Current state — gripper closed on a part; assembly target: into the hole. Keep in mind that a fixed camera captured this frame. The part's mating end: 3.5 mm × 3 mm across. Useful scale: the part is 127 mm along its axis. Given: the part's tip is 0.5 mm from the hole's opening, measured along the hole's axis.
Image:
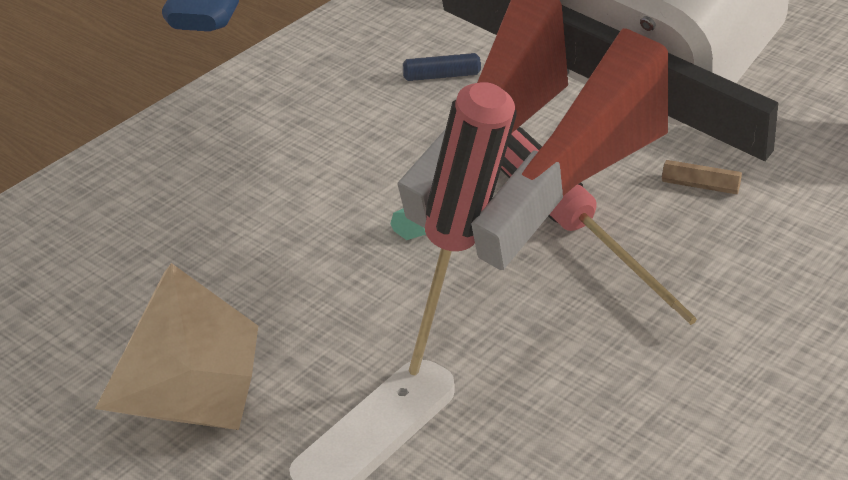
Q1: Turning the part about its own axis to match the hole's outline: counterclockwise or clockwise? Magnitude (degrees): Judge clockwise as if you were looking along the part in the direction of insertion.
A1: Can't tell exactly from this view: probably between 27° clockwise and 5° counterclockwise. A closer look or another angle would help.
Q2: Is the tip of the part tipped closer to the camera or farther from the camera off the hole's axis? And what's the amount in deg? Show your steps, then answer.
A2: Tip at (413, 371)
50 mm back along its center line: (439, 276)
If it were straight, that would be at (408, 256)
The difference has a component of 17.0 px closer to the camera
At about 2.04 px/mm, that's 17.0 / 2.04 = 8.3 mm
Its upper end leans asin(8.3 / 50) = 10° that way, so its tip points farther from the camera
Answer: Farther, 10°
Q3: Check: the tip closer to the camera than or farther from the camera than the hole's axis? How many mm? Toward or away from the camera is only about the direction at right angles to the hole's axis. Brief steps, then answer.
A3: Tip at (413, 371), hole at (402, 392)
Gap along the axis ≈ 0.5 mm
Pushed straight in, it lands at (413, 372)
Its miss has a component of 18.6 px farther from the camera
Scale that way ≈ 2.1 px/mm
Offset = 18.6 / 2.1 = 8.9 mm
Answer: Farther, 8.9 mm
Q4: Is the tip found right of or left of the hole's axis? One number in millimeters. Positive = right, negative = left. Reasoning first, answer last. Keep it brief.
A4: Tip at (413, 371), hole at (402, 392)
Gap along the axis ≈ 0.5 mm
Pushed straight in, it lands at (413, 372)
Its miss has a component of 11.6 px right
Scale that way ≈ 3.0 px/mm
Offset = 11.6 / 3.0 = 3.9 mm
Answer: 3.9
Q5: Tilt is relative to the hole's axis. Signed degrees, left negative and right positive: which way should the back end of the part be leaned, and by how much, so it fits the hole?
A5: -11°
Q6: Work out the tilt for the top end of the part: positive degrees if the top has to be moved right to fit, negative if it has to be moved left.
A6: -11°
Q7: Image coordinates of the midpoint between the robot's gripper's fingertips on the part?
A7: (449, 227)
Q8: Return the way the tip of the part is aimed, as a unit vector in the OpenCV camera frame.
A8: [-0.17, 0.66, 0.73]
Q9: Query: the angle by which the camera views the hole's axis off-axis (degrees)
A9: 46°
